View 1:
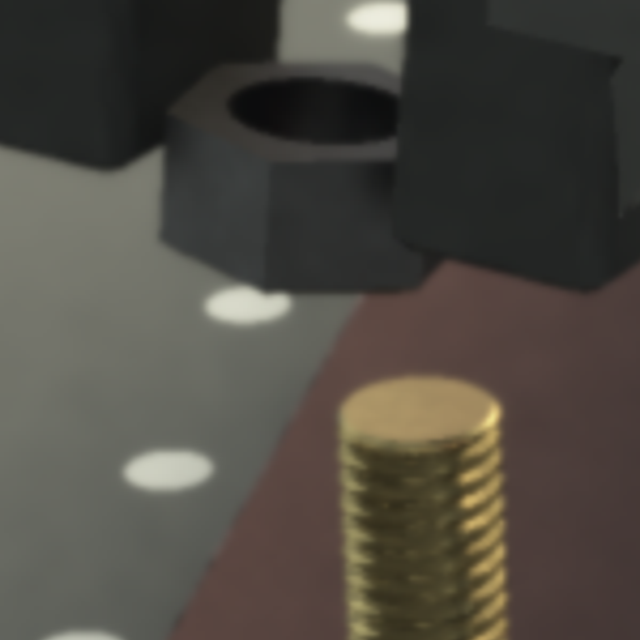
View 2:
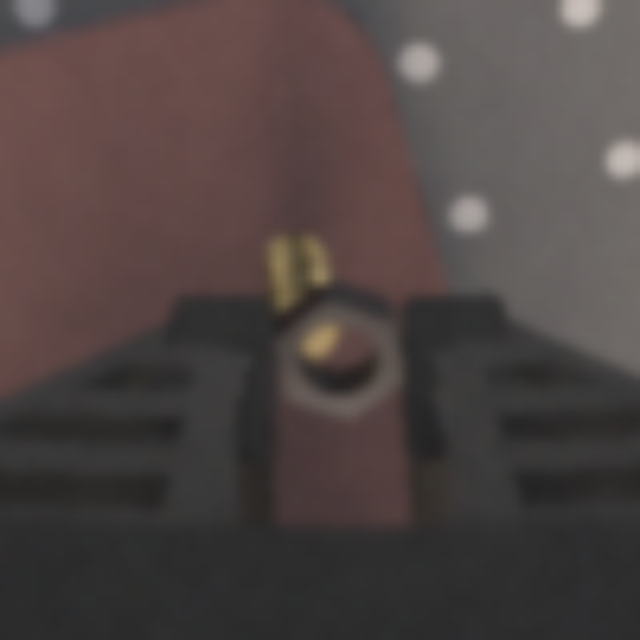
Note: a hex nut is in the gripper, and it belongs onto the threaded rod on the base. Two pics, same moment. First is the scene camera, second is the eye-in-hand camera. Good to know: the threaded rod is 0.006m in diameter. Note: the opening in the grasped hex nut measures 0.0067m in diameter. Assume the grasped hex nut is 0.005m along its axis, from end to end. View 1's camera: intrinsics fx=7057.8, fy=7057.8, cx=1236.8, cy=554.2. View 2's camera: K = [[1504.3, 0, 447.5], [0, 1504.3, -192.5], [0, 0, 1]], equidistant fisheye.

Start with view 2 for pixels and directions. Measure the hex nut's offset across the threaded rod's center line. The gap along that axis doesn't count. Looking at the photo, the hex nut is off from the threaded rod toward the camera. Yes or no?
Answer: Yes
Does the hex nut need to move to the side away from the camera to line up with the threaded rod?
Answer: Yes
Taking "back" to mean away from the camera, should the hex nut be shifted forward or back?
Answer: back
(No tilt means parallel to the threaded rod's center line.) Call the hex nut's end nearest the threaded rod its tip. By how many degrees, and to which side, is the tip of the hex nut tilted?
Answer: 5° to the right
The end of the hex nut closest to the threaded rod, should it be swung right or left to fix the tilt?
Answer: It should be swung left.
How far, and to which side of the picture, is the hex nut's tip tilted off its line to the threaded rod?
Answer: 5° to the right
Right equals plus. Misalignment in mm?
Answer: 2.7 mm
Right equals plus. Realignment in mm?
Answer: -2.7 mm
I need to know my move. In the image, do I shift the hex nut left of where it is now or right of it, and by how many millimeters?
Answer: Left of it, 2.7 mm
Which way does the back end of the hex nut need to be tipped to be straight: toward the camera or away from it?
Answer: The back end needs to be tipped toward the camera.
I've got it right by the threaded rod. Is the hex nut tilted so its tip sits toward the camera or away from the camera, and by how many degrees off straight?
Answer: Tip toward the camera, 4°
